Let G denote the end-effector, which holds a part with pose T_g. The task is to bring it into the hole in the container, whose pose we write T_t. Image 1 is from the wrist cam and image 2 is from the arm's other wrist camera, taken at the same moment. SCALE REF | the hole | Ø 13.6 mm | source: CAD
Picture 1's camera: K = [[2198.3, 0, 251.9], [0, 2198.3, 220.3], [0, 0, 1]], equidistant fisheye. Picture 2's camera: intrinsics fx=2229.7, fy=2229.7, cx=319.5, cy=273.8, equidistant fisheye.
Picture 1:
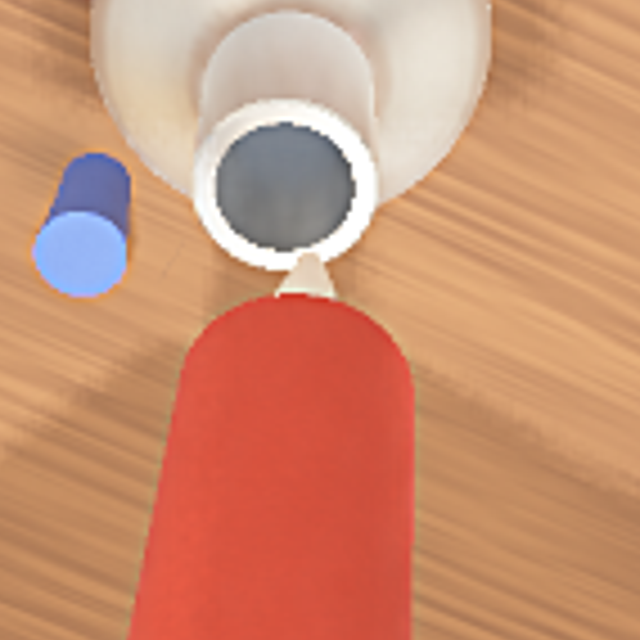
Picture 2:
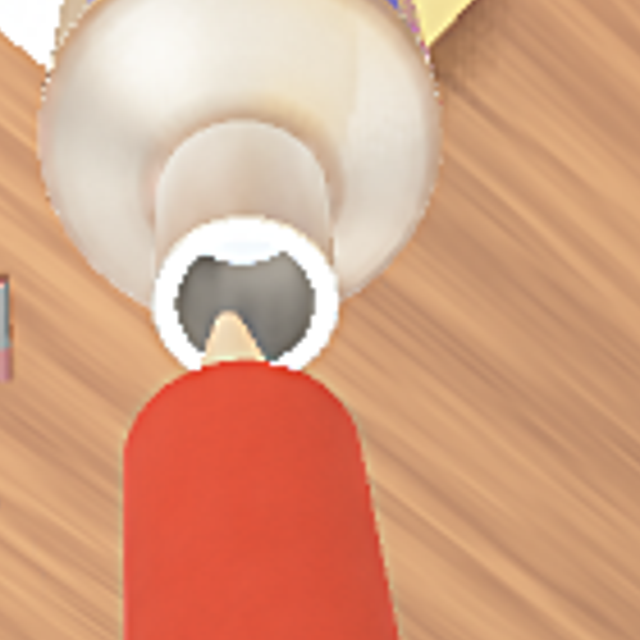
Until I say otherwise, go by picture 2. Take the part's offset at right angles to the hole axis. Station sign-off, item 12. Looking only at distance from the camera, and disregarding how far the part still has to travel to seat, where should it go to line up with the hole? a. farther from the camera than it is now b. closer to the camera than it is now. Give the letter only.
a

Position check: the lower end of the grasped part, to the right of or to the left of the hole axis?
Left
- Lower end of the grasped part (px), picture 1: (310, 263)
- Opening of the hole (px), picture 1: (284, 188)
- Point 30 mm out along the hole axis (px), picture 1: (279, 335)
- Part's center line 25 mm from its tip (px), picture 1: (296, 398)
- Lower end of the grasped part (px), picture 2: (228, 324)
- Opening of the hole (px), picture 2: (245, 304)
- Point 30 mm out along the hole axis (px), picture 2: (250, 461)
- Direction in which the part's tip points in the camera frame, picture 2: [-0.08, -0.43, 0.90]
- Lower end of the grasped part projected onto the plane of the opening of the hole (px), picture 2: (227, 273)
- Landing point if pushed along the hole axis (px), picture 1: (310, 213)

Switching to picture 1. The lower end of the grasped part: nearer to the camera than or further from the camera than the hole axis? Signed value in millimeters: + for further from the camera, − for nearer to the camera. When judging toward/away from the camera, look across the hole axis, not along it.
2.6

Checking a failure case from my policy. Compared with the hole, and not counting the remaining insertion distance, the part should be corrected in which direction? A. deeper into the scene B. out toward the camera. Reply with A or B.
B
